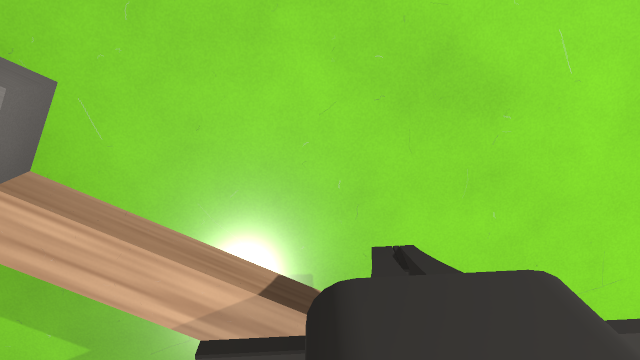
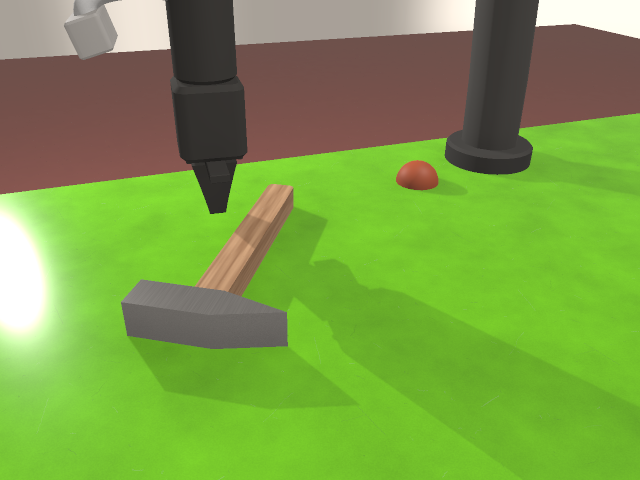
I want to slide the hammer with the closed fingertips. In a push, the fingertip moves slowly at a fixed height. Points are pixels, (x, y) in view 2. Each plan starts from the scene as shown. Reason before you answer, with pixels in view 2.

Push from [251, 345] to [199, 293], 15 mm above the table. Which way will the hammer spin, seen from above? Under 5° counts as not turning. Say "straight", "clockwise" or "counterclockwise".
Center of mass: [201, 306]
Looking along the push, its line passes 5 mm right of the center of mass.
Pushing on the right turns it counterclockwise.
Answer: counterclockwise

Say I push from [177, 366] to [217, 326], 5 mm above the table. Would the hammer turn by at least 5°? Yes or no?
Center of mass: [201, 306]
Looking along the push, its line passes 15 mm right of the center of mass.
Pushing on the right turns it counterclockwise.
Answer: Yes
